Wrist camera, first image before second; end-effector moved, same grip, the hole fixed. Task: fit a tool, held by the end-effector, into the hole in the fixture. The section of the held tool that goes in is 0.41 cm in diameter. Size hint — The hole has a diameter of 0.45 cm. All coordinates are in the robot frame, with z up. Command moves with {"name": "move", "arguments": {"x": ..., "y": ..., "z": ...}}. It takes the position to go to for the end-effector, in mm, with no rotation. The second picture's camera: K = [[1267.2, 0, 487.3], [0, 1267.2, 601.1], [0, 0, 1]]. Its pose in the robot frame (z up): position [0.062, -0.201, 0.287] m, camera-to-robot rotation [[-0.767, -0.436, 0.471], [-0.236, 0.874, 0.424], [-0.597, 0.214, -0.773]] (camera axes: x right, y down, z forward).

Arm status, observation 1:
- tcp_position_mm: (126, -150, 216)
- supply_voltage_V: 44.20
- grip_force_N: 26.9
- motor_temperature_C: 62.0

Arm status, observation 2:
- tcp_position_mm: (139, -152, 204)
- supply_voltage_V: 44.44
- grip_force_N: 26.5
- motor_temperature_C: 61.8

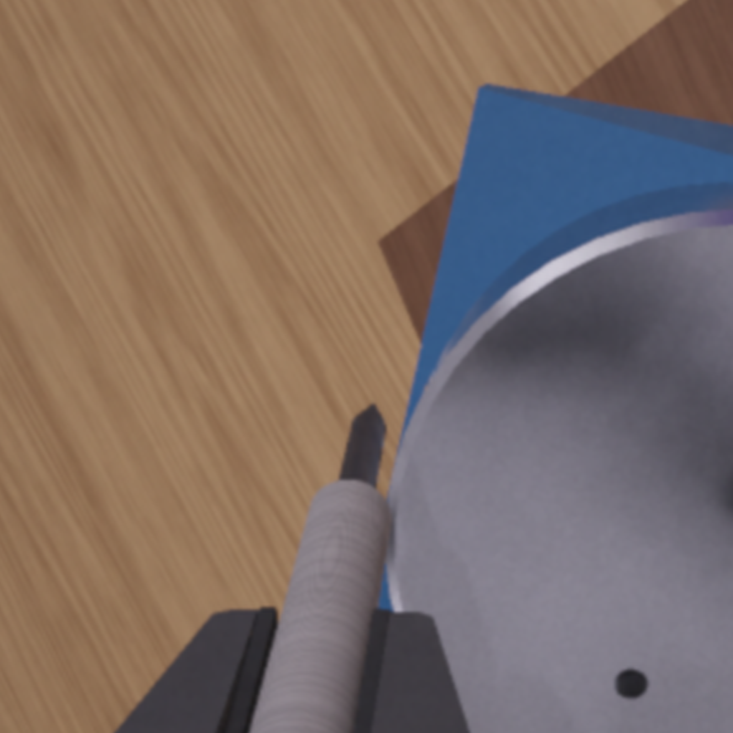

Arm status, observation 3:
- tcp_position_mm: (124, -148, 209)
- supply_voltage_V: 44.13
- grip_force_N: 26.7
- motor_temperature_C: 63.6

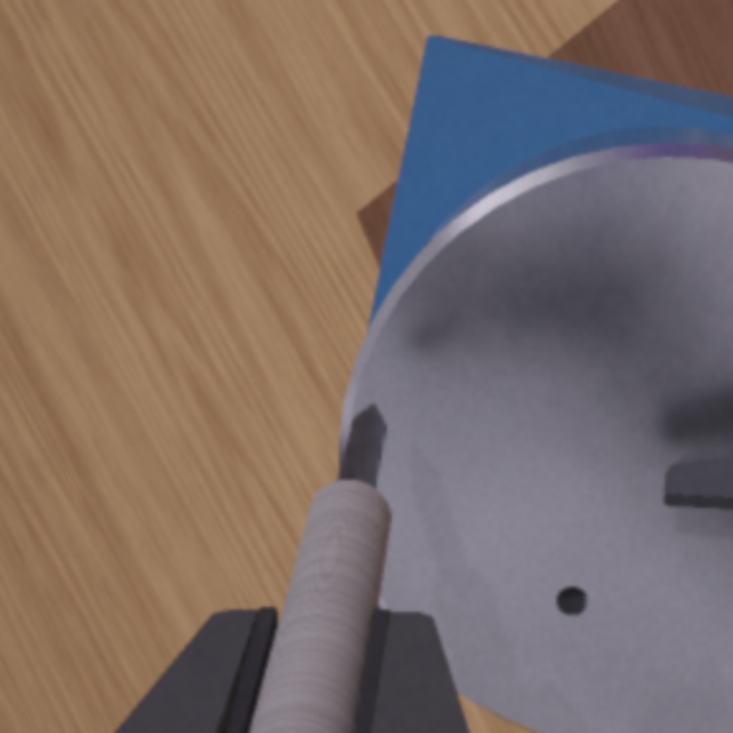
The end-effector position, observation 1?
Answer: (126, -150, 216)
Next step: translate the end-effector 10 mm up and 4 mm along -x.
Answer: {"name": "move", "arguments": {"x": 120, "y": -148, "z": 219}}
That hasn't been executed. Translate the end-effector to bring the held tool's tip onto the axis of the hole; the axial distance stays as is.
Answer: {"name": "move", "arguments": {"x": 98, "y": -123, "z": 192}}
